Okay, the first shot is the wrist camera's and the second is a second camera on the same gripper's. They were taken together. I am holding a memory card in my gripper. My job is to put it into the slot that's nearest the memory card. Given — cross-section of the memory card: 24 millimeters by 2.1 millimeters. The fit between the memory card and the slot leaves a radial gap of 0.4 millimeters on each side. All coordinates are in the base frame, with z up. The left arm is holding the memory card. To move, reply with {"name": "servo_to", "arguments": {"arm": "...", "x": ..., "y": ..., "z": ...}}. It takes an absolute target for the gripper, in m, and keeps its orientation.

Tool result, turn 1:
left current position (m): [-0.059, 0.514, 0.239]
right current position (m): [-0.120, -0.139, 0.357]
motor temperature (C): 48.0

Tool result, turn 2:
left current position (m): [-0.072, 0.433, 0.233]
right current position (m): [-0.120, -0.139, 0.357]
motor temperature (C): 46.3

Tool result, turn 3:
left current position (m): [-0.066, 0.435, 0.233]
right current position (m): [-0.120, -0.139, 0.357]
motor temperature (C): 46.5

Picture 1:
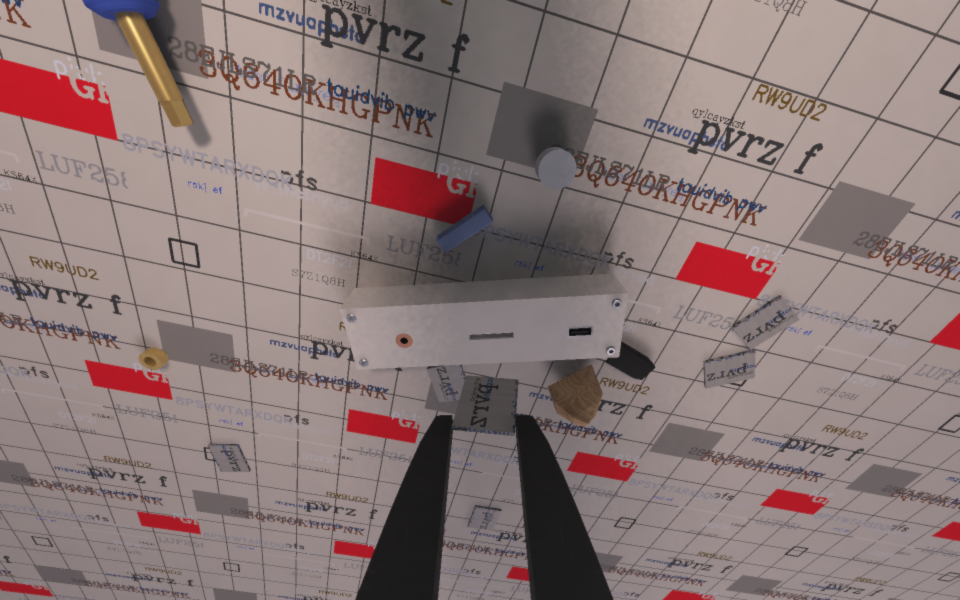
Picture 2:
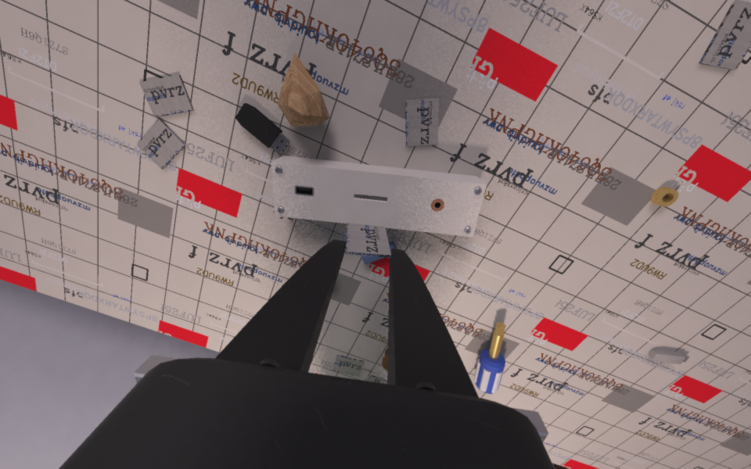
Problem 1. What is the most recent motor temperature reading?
46.5 C

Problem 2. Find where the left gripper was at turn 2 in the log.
[-0.072, 0.433, 0.233]

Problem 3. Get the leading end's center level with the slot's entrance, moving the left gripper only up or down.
{"name": "servo_to", "arguments": {"arm": "left", "x": -0.066, "y": 0.435, "z": 0.191}}
